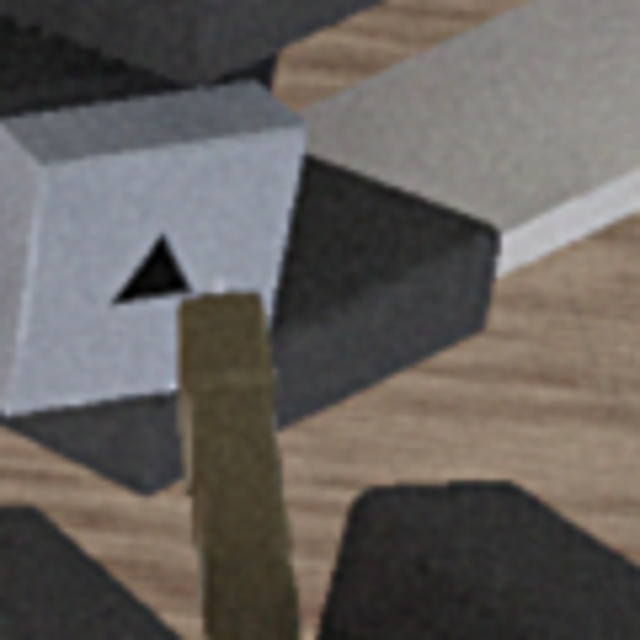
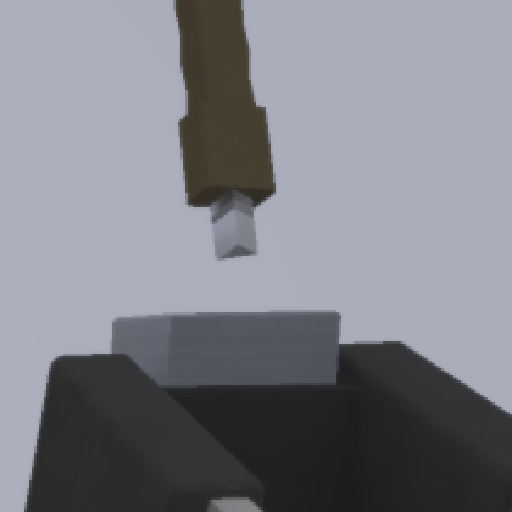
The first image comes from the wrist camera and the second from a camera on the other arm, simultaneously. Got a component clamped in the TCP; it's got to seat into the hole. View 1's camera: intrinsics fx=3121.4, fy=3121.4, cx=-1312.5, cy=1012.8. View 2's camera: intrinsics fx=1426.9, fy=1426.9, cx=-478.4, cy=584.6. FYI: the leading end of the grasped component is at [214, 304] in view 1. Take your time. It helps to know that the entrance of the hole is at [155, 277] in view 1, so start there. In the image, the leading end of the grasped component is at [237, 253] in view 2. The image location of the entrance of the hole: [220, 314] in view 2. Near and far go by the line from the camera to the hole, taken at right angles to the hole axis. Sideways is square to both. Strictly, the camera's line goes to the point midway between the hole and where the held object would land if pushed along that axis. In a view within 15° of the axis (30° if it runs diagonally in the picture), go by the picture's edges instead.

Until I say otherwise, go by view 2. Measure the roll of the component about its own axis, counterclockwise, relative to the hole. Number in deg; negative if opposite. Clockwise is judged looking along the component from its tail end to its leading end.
9.1
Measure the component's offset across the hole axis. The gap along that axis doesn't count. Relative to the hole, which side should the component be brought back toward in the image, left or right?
Left
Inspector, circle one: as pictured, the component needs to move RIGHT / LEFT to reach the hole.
Left
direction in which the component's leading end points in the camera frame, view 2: [0.00, 0.98, -0.22]
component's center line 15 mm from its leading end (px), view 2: [222, 121]
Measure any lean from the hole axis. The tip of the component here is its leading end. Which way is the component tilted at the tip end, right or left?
Right
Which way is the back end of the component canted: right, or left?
It's canted left.
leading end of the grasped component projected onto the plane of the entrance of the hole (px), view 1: [168, 259]
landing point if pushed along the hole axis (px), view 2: [233, 313]
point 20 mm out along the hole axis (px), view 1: [312, 432]
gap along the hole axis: 6.2 mm
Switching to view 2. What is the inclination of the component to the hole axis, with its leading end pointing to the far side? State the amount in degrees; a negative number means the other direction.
-19.9
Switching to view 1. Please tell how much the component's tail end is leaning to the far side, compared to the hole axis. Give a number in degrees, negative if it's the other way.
-15.3
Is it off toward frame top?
Yes
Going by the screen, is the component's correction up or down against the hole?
The correction is down on the screen.
